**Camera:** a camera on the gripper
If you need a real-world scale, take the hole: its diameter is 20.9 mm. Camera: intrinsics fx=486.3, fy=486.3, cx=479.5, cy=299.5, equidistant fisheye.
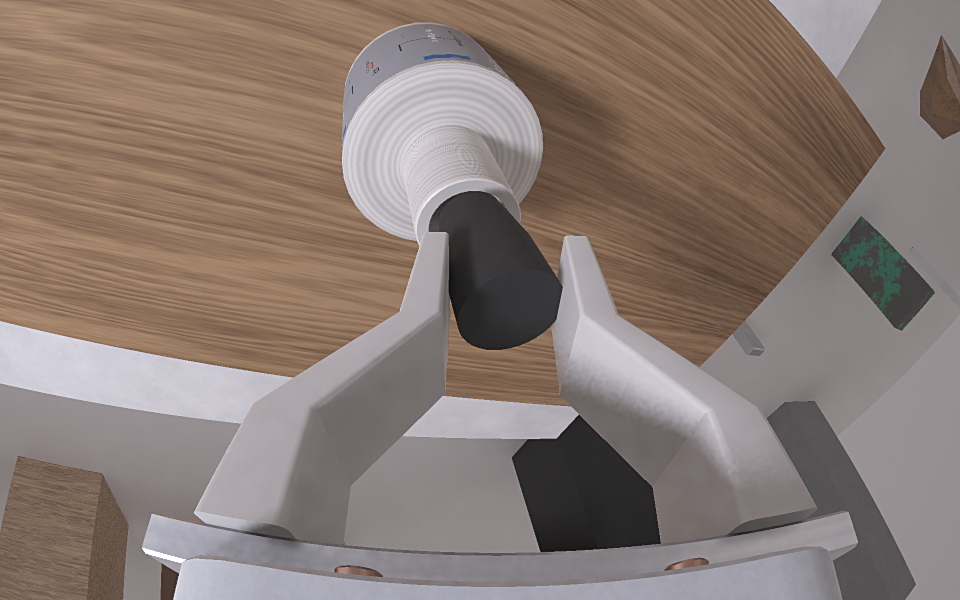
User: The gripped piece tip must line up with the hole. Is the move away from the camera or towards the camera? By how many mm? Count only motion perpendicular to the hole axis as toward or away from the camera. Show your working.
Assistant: Tip at (471, 219), hole at (469, 225)
Gap along the axis ≈ 5.8 mm
Pushed straight in, it lands at (466, 206)
Its miss has a component of 19.7 px towards the camera
Scale that way ≈ 3.2 px/mm
Offset = 19.7 / 3.2 = 6.2 mm
Answer: 6.2 mm away

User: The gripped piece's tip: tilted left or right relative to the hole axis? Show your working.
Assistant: Tip at (471, 219)
30 mm back along its center line: (510, 308)
If it were straight, that would be at (504, 308)
The difference has a component of 5.7 px right
At about 5.19 px/mm, that's 5.7 / 5.19 = 1.1 mm
Its tail end leans asin(1.1 / 30) = 2° that way, so its tip points left
Answer: left

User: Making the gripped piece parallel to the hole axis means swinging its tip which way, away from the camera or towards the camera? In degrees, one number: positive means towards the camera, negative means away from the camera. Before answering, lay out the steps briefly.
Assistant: If it were straight, the gripped piece would be seen about 37° from end-on
It's seen about 38° from end-on
Its tail end leans 38 - 37 = 1° away from the camera, so its tip points towards the camera
Answer: -1

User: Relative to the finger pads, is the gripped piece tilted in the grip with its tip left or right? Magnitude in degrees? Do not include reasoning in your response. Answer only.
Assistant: 16° left

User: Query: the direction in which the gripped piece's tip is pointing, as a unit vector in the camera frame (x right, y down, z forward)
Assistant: [-0.27, -0.69, 0.67]

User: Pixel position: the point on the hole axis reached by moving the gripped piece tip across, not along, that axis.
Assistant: (474, 239)
